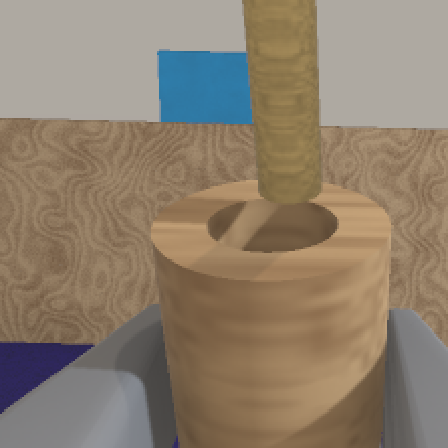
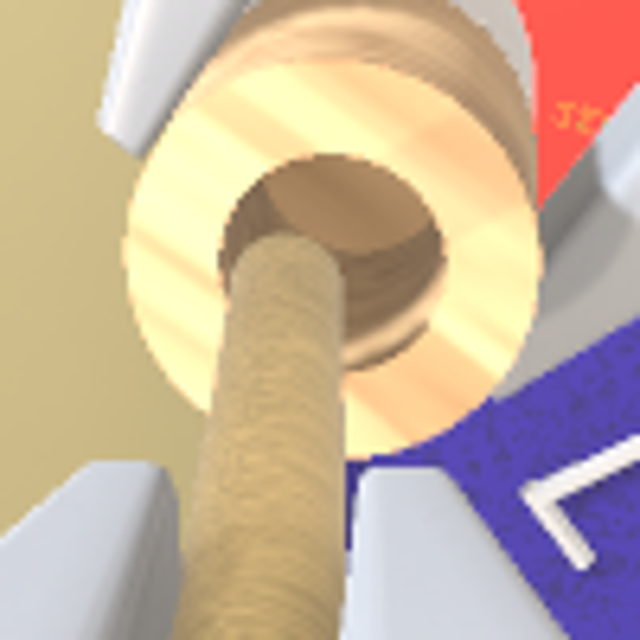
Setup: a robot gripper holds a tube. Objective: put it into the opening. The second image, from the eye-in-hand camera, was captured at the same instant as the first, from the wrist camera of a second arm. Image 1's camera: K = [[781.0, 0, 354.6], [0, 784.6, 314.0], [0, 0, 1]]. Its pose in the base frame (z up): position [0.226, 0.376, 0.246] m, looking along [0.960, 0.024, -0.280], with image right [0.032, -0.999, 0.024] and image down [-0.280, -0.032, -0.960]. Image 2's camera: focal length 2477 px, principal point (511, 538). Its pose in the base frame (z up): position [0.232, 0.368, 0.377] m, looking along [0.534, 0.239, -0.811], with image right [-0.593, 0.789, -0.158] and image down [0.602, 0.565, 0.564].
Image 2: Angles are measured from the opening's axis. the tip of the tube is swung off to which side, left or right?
left

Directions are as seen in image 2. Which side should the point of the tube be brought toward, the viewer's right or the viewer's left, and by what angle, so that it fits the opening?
The viewer's right, 3°

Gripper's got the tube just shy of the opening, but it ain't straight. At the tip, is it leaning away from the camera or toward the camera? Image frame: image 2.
Away

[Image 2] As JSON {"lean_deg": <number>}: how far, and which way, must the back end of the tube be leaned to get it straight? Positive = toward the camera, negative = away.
{"lean_deg": -4}

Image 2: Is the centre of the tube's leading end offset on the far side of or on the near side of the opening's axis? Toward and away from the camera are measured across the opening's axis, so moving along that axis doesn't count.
far side
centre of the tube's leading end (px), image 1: (290, 188)
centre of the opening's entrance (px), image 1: (272, 223)
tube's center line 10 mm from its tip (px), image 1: (285, 107)
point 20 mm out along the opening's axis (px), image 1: (265, 50)
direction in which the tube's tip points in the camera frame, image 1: [0.00, 0.81, 0.59]
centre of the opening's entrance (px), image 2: (332, 265)
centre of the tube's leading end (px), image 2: (286, 288)
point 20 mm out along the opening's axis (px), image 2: (311, 359)
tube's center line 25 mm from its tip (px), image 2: (278, 391)
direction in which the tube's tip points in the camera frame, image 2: [-0.07, -0.33, 0.94]
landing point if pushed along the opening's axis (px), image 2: (290, 273)
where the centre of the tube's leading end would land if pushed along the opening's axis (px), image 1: (291, 216)

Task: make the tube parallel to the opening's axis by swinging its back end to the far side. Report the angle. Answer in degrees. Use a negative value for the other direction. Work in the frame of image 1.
5

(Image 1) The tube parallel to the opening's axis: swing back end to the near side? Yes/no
no
